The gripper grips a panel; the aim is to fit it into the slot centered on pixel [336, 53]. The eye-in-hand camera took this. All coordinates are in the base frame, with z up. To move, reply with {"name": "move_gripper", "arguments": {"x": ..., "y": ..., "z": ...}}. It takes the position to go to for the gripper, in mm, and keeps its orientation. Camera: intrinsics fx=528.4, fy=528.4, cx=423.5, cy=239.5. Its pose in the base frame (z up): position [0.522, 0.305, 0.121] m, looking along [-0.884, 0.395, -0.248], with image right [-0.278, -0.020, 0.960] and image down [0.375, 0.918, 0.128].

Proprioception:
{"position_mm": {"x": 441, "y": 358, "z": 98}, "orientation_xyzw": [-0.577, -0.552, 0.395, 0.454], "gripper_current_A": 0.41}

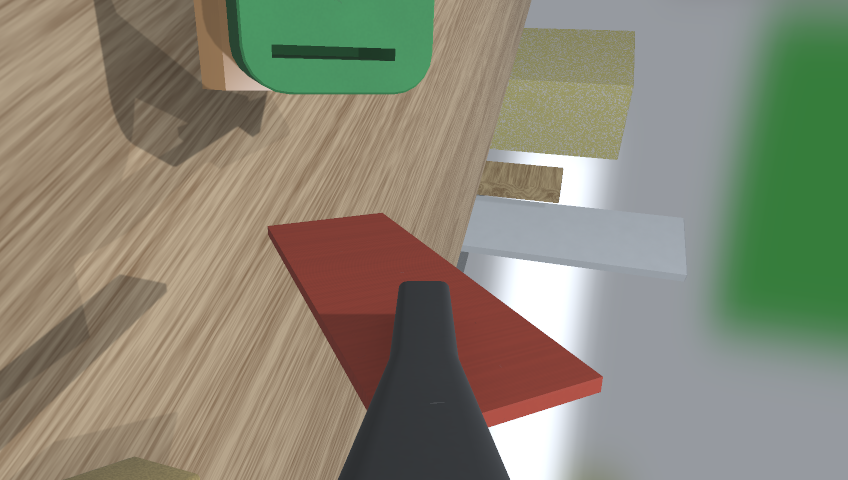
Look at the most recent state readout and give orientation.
[-0.577, -0.552, 0.395, 0.454]
